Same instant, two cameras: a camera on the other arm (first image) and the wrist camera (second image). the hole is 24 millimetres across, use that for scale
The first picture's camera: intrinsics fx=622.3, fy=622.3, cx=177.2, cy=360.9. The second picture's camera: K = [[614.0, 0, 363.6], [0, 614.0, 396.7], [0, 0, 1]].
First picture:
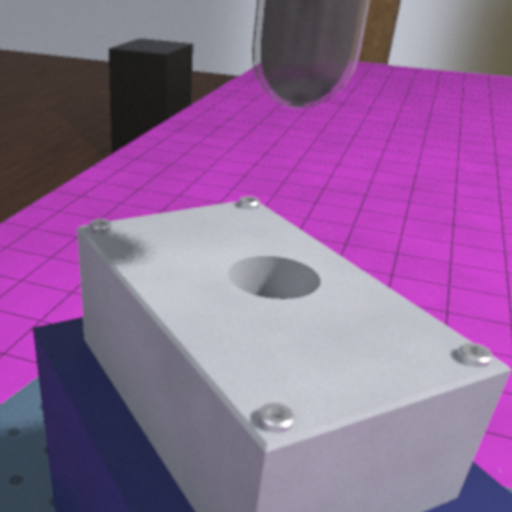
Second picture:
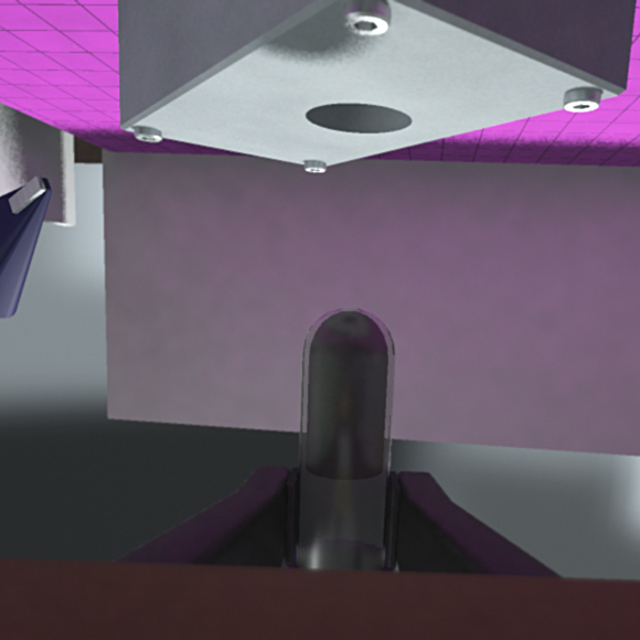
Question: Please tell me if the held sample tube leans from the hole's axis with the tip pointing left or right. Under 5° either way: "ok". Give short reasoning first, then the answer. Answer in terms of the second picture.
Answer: Tip at (350, 307)
50 mm back along its center line: (342, 510)
If it were straight, that would be at (341, 510)
The difference has a component of 0.9 px right
At about 4.01 px/mm, that's 0.9 / 4.01 = 0.2 mm
Its tail end leans asin(0.2 / 50) = 0° that way
So: ok

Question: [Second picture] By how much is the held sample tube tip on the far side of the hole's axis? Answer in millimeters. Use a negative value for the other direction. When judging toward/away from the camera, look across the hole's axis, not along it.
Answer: 0.0
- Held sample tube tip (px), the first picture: (297, 106)
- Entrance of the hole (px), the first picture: (274, 276)
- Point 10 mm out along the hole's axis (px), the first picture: (278, 240)
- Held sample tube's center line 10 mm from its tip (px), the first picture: (304, 56)
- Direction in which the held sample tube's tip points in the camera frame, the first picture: [-0.04, 0.81, 0.58]
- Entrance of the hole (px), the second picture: (358, 119)
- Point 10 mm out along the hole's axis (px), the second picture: (356, 166)
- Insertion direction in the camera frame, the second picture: [0.05, -0.98, -0.17]
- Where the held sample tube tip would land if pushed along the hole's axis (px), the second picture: (359, 119)
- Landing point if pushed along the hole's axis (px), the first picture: (274, 276)
